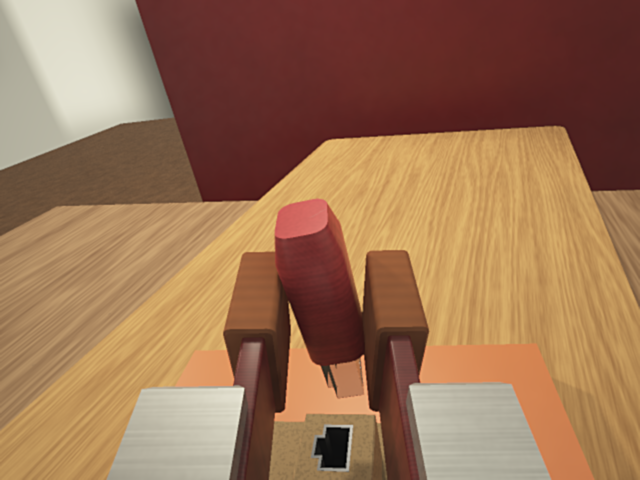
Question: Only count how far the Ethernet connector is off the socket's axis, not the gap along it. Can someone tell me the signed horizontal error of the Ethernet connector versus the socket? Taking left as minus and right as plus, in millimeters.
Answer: +7.3 mm
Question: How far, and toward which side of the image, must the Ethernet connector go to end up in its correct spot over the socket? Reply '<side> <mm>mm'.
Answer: left 7.3mm
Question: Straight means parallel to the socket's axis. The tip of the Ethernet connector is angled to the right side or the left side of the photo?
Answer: It is angled to the right side.
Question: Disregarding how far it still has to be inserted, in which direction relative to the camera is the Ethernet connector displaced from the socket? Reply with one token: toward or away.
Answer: away
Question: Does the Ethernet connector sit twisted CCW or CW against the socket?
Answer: It sits twisted 7° CCW.
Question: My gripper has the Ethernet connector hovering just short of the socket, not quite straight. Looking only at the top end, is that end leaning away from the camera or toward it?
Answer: Toward the camera.
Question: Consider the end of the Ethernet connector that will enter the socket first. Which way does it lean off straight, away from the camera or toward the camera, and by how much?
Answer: Away from the camera, 5°
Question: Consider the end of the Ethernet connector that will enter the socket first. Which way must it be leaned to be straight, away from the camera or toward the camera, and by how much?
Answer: Toward the camera, 5°
